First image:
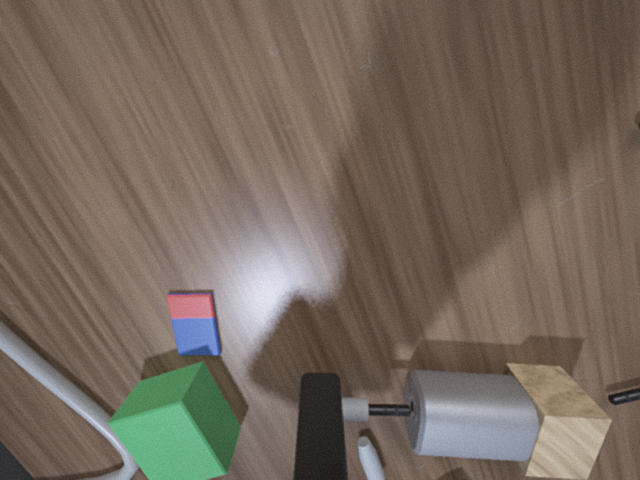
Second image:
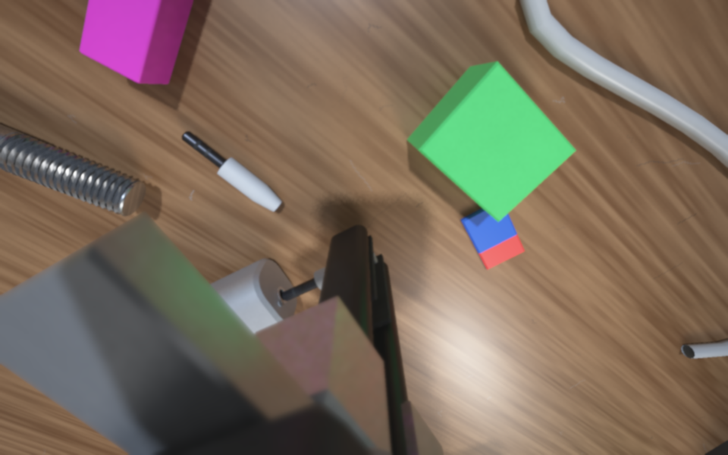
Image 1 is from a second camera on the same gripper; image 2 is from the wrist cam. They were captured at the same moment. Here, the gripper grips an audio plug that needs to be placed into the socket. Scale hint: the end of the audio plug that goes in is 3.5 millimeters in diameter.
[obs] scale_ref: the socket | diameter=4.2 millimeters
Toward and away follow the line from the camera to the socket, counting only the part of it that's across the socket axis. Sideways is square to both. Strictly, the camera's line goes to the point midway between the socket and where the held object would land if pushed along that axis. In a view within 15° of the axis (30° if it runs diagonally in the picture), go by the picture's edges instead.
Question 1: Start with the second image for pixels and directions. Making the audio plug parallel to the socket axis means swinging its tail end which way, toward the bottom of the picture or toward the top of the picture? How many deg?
0°
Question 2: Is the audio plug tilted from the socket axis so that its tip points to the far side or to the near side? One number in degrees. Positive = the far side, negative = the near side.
2
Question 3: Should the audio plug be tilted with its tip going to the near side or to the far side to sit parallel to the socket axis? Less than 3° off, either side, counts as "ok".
ok
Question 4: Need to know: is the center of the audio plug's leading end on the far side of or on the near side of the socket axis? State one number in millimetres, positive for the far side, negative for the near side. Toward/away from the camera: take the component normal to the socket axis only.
-1.8
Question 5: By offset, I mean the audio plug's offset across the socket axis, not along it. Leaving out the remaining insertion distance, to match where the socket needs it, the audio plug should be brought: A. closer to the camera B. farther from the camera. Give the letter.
B
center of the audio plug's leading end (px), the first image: (409, 410)
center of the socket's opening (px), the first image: (412, 405)
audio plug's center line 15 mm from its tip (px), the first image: (363, 409)
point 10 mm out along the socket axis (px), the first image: (381, 403)
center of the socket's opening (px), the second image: (282, 294)
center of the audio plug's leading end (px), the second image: (284, 296)
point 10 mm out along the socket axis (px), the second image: (307, 283)
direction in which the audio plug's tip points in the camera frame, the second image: [-0.88, 0.43, 0.19]
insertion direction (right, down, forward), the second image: [-0.89, 0.42, 0.16]
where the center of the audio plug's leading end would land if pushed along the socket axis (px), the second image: (281, 298)
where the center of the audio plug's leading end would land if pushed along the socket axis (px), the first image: (413, 410)
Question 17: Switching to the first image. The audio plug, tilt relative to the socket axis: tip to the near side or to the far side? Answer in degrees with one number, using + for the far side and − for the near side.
1
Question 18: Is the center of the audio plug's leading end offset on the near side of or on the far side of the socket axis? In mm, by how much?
1.4 mm to the near side
